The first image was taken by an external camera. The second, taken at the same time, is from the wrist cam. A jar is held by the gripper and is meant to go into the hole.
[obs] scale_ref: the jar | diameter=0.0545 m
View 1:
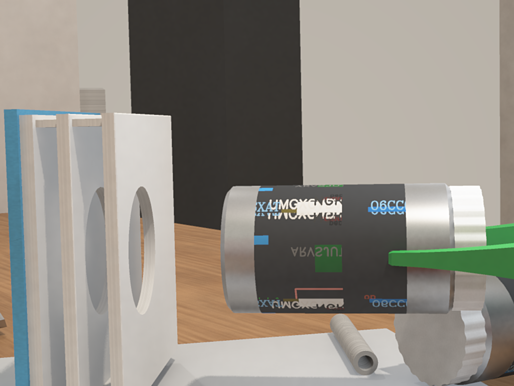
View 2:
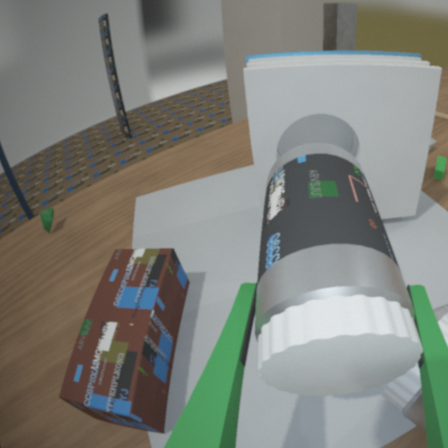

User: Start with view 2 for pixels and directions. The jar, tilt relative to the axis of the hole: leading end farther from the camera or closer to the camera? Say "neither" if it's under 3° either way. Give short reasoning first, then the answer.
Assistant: Leading end at (315, 185)
50 mm back along its center line: (324, 249)
If it were straight, that would be at (329, 249)
The difference has a component of 0.8 px closer to the camera
At about 1.62 px/mm, that's 0.8 / 1.62 = 0.5 mm
Its back end leans asin(0.5 / 50) = 1° that way, so its leading end points farther from the camera
Final answer: neither
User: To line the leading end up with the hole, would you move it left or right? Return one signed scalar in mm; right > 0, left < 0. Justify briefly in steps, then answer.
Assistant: Leading end at (315, 185), hole at (318, 153)
Gap along the axis ≈ 39.8 mm
Pushed straight in, it lands at (309, 153)
Its miss has a component of 9.3 px left
Scale that way ≈ 1.5 px/mm
Offset = 9.3 / 1.5 = 6.2 mm
Final answer: 6.2
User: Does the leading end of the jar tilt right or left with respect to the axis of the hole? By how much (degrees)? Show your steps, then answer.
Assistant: Leading end at (315, 185)
50 mm back along its center line: (324, 249)
If it were straight, that would be at (329, 249)
The difference has a component of 5.6 px left
At about 2.34 px/mm, that's 5.6 / 2.34 = 2.4 mm
Its back end leans asin(2.4 / 50) = 3° that way, so its leading end points right
Final answer: 3° right
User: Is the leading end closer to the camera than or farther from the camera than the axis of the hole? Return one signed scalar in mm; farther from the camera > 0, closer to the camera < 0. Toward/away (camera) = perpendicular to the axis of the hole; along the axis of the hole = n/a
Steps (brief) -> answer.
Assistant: View 2: leading end at (315, 185), hole at (318, 153)
View 1: leading end at (230, 249), hole at (142, 250)
Let g be the gap along the axis, d the offset away from view 2's camera, and s the offset to the right in view 2
s ≈ -6.2 mm
In view 2 it looks 16.8 mm out along the axis: 0.47 g + 0.88 d + 0.03 s = 16.8
In view 1 it looks 37.6 mm out along the axis: 0.98 g + 0.07 d + 0.2 s = 37.6
Solving: g = 39.8 mm, d = -1.9 mm
Final answer: -1.9
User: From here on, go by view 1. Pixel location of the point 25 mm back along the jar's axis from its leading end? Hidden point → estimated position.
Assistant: (288, 249)
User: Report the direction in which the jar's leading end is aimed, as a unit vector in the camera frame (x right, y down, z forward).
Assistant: [-0.99, 0.01, 0.13]
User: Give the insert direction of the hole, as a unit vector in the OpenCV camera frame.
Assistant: [-1.00, 0.02, 0.08]
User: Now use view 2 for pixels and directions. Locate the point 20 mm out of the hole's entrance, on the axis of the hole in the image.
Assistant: (322, 168)
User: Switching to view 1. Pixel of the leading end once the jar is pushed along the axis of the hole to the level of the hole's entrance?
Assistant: (139, 250)
